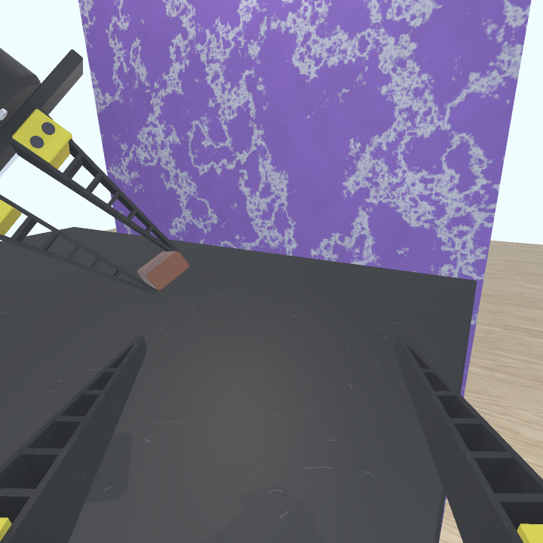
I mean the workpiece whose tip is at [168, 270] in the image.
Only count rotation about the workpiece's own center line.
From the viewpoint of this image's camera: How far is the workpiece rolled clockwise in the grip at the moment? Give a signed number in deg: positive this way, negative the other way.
+18
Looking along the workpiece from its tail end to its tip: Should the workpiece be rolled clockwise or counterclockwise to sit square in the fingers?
clockwise
